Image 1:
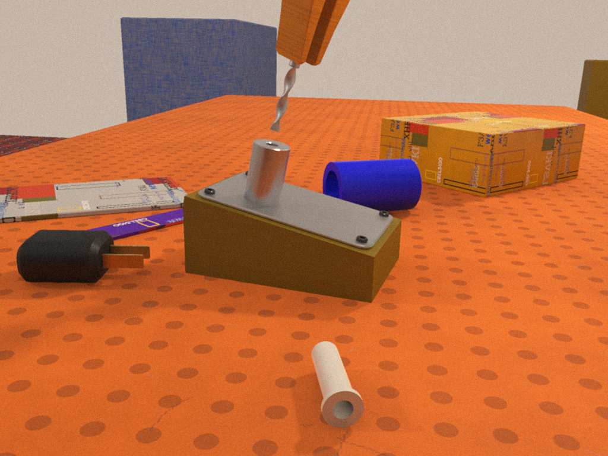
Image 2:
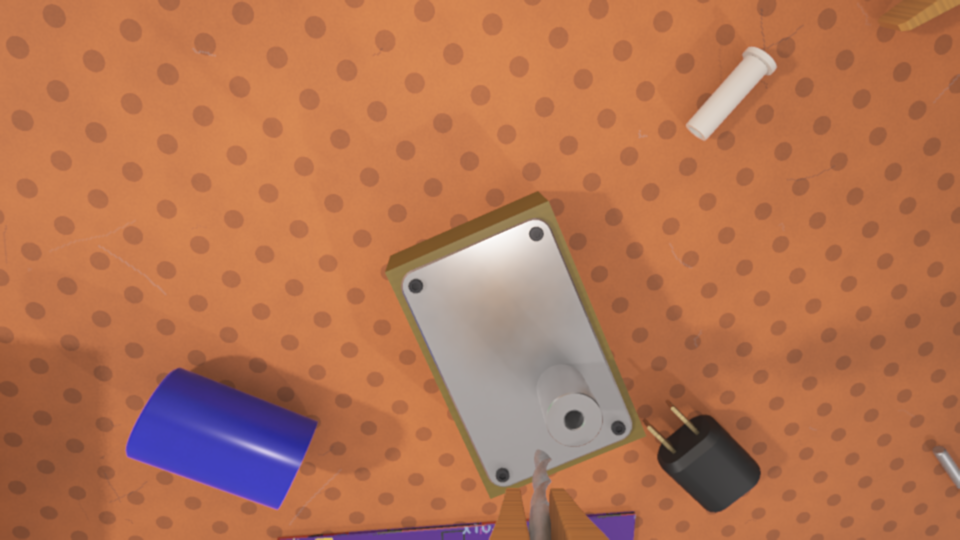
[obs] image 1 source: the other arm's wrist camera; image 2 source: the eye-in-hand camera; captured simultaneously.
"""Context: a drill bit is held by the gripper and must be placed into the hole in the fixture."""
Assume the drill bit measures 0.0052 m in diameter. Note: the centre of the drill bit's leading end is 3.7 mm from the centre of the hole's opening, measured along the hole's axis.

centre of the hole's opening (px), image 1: (272, 144)
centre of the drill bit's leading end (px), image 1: (274, 130)
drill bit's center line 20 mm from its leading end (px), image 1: (286, 90)
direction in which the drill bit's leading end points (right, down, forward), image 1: [-0.30, 0.91, 0.27]
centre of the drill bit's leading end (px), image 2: (543, 455)
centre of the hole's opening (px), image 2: (574, 420)
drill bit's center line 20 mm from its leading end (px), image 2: (541, 488)
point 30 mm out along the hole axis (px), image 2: (594, 469)
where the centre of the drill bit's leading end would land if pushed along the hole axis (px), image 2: (541, 449)
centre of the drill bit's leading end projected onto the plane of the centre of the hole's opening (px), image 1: (273, 137)
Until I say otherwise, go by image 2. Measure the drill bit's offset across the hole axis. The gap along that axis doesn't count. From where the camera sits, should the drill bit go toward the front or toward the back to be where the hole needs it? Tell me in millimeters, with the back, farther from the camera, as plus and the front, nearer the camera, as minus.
-6.1 mm
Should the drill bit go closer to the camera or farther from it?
Closer
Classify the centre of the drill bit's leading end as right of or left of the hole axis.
left
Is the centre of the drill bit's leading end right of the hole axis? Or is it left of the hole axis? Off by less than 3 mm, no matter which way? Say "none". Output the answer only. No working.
left
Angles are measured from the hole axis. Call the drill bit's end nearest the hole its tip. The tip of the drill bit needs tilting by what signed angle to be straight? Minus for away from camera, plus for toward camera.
+4°
